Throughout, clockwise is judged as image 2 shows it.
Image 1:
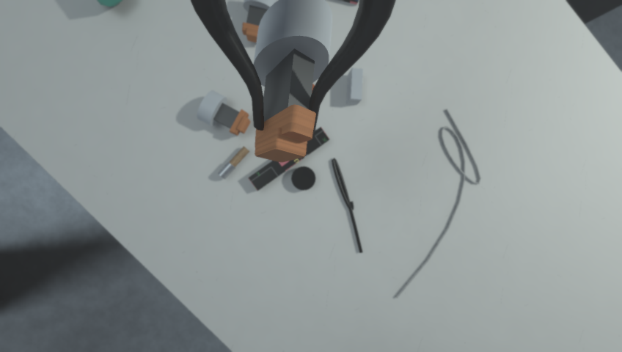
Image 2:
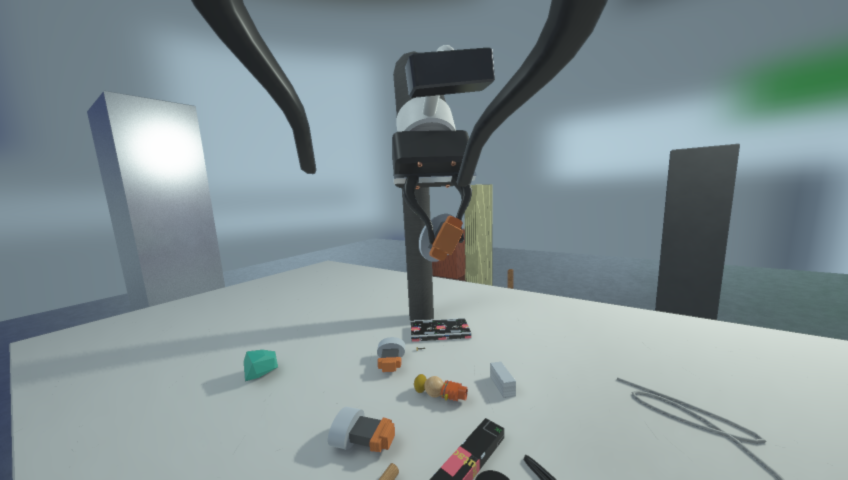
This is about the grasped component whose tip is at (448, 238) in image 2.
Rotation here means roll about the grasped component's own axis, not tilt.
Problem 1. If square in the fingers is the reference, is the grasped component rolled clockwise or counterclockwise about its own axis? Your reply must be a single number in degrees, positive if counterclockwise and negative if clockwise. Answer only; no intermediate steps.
-30

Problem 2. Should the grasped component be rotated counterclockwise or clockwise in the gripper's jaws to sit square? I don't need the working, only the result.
Counterclockwise
